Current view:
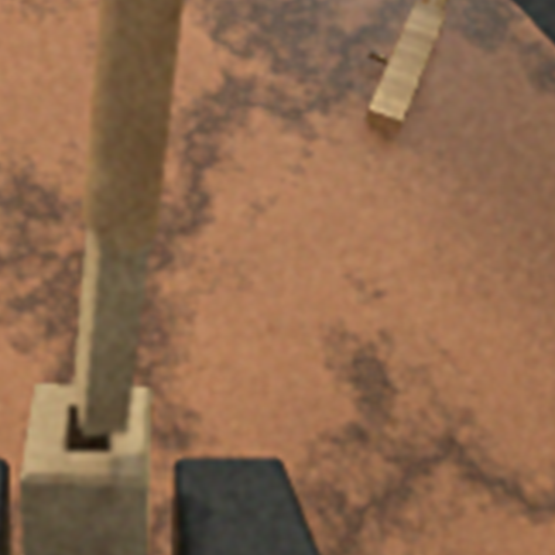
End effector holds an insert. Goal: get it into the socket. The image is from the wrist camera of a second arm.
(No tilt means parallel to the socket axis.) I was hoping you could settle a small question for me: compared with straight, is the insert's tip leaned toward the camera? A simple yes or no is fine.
No
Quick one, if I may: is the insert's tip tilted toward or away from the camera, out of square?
Away
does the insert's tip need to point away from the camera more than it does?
no
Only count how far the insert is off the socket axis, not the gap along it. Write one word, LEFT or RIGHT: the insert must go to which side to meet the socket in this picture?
LEFT
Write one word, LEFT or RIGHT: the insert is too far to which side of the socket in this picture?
RIGHT
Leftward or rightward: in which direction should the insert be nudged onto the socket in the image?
Leftward
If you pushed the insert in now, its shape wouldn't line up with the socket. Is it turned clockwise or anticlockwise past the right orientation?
It's turned anticlockwise past it.
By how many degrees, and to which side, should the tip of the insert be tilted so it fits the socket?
4° to the right
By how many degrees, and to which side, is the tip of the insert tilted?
4° to the left
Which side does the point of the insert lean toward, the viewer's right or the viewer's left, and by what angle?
The viewer's left, 4°
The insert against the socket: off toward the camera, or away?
toward the camera
